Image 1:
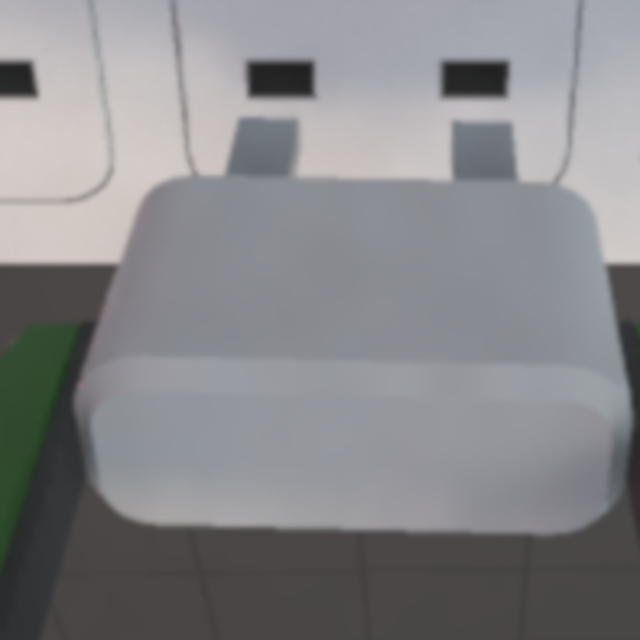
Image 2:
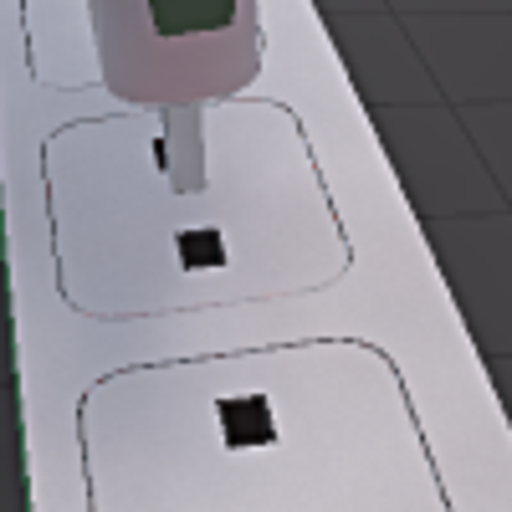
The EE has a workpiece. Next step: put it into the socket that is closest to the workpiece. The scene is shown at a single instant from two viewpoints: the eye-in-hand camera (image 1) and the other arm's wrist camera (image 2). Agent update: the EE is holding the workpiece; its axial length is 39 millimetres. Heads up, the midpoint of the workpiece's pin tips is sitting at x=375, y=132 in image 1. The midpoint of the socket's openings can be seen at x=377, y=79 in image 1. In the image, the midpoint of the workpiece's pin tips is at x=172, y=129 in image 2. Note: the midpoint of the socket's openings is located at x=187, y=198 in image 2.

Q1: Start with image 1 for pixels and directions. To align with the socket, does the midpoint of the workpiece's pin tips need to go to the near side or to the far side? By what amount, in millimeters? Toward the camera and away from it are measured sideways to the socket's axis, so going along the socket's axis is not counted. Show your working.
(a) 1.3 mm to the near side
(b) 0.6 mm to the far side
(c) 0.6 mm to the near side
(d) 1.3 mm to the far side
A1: Image 1: leading end at x=375, y=132, socket at x=377, y=79
Image 2: leading end at x=172, y=129, socket at x=187, y=198
Let g be the gap along the axis, d the offset away from image 1's camera, and s the offset to the right in image 1
s ≈ 0.0 mm
In image 1 it looks 5.4 mm out along the axis: 0.58 g + 0.81 d = 5.4
In image 2 it looks 8.9 mm out along the axis: 0.81 g + 0.05 d + 0.58 s = 8.9
Solving: g = 11.1 mm, d = -1.3 mm
Answer: d

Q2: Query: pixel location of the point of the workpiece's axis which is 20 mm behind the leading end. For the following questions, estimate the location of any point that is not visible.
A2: x=365, y=273

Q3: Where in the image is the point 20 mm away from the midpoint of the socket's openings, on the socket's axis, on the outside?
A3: x=374, y=200

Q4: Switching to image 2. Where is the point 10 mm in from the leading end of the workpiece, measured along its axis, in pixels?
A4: x=167, y=62

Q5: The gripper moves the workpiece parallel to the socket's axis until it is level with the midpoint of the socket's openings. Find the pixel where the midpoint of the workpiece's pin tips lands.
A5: x=178, y=199

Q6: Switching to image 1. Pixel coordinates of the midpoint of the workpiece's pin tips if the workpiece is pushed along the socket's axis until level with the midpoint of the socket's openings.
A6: x=377, y=70
